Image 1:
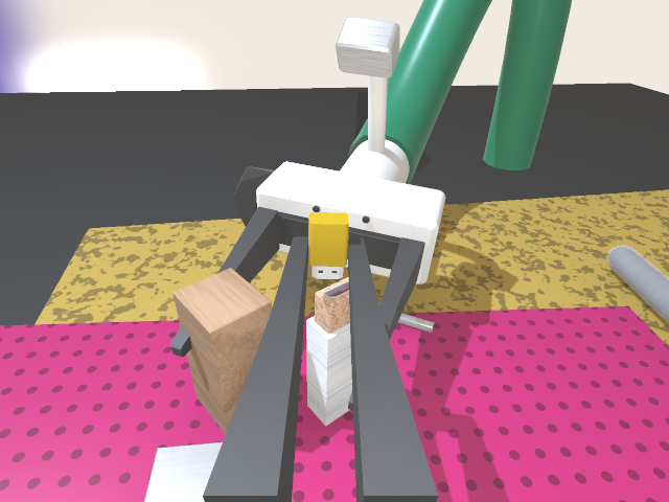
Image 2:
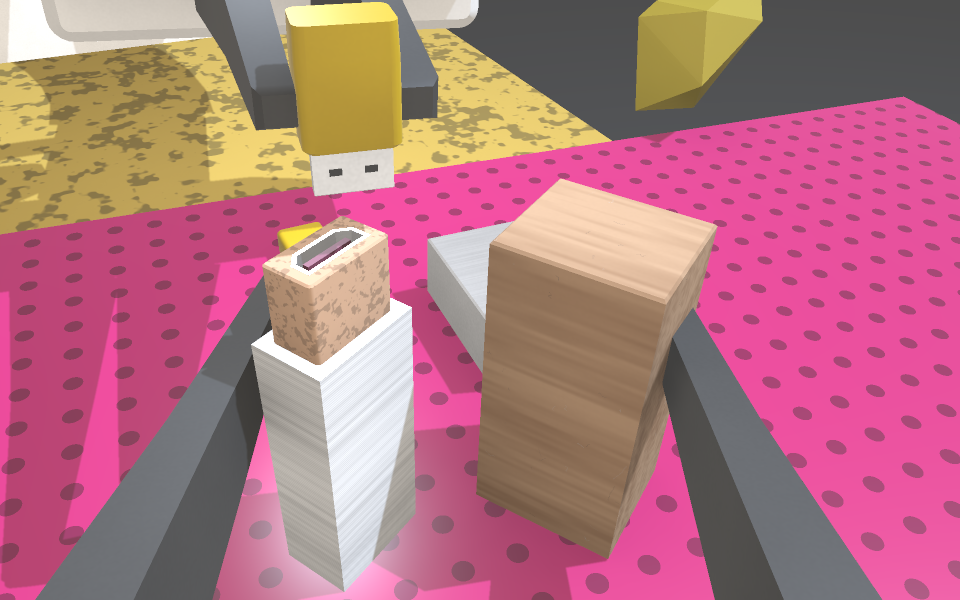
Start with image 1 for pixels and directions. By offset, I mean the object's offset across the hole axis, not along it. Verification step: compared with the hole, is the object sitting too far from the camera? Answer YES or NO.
NO
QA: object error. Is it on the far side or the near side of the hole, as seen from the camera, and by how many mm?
Near side, 3.2 mm
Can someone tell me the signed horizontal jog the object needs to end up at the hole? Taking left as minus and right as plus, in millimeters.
+5.8 mm
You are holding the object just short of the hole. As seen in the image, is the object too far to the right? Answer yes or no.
No
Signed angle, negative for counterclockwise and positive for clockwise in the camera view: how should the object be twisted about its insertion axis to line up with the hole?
-39°
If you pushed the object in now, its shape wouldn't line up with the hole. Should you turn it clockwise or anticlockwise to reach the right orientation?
Turn it anticlockwise.
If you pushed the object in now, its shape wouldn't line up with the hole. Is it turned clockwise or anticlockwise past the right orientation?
It's turned clockwise past it.
